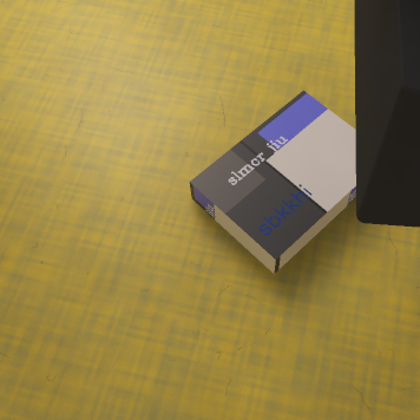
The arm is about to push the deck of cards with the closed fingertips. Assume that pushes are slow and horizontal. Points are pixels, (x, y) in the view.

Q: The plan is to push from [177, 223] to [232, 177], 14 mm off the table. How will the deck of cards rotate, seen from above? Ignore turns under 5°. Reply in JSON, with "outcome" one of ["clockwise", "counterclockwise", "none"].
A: {"outcome": "clockwise"}
